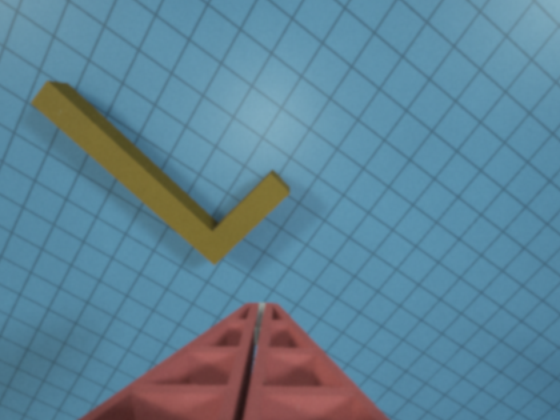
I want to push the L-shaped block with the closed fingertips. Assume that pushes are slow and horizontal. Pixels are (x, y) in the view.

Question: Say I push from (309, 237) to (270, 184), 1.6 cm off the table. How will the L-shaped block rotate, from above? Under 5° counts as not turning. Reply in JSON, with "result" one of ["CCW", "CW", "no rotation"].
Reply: {"result": "CCW"}
